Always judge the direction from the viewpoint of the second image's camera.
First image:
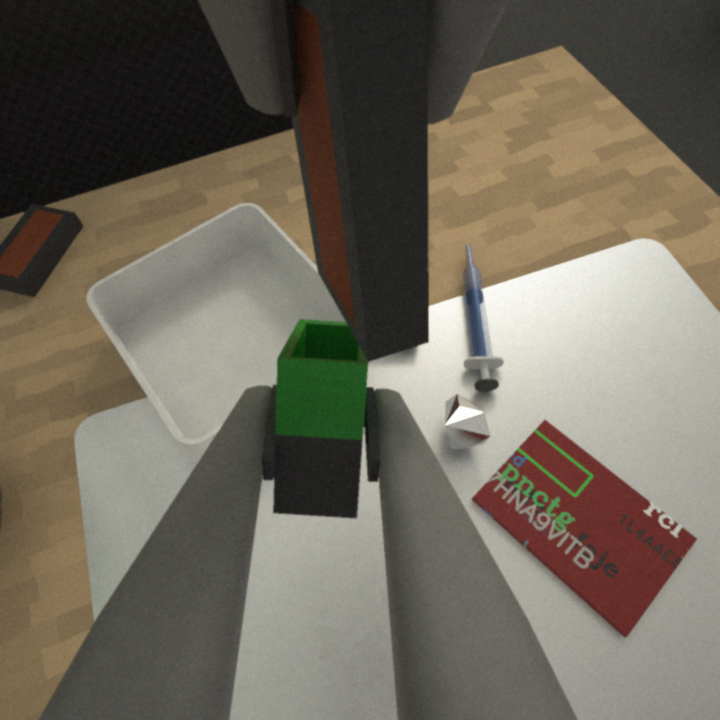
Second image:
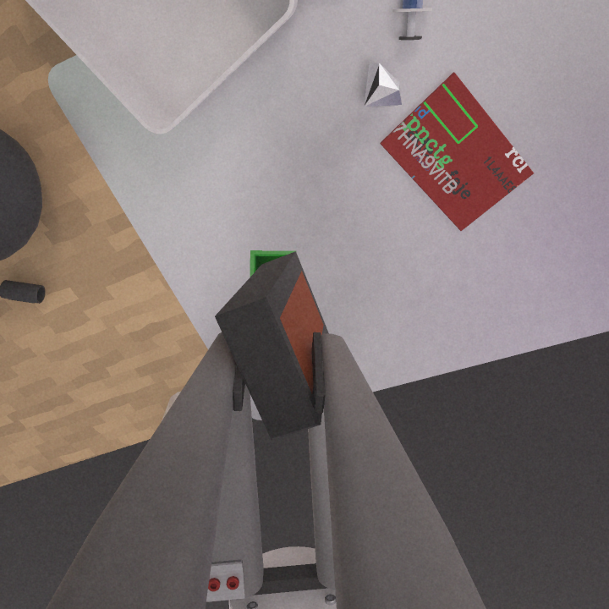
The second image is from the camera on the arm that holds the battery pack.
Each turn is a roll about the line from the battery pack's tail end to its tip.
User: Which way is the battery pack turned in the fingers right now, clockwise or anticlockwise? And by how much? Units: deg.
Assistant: Anticlockwise, 24°
